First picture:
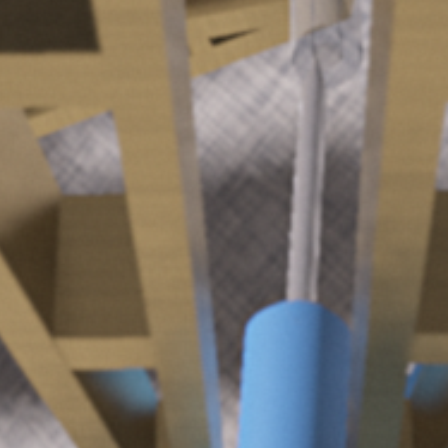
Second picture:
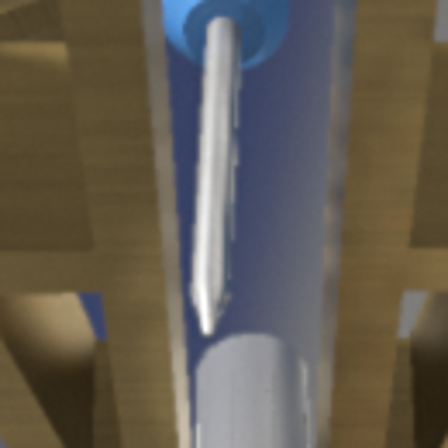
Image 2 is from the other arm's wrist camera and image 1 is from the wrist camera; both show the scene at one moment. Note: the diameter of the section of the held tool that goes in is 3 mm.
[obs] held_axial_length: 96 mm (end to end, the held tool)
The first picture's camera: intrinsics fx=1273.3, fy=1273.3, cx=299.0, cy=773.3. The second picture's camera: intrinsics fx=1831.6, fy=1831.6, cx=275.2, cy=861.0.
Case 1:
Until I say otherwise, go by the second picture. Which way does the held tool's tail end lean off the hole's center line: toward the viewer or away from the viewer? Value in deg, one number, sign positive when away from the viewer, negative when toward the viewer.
-5
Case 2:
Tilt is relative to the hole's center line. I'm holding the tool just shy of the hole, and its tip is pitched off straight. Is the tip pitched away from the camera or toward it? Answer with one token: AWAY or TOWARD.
AWAY
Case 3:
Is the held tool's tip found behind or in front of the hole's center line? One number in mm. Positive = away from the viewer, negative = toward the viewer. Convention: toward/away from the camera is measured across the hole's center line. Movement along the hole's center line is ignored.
-0.3
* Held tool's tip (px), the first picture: (315, 59)
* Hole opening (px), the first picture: (327, 57)
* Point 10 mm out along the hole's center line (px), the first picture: (329, 120)
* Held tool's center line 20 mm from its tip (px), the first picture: (307, 202)
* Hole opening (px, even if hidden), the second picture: (252, 376)
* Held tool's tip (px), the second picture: (208, 336)
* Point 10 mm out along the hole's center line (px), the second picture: (250, 289)
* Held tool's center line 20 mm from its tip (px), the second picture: (217, 157)
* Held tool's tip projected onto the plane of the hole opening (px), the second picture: (208, 372)
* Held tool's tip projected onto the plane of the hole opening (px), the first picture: (315, 33)
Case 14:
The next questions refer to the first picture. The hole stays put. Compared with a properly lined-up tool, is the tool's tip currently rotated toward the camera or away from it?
The tip is rotated 4° toward the camera.
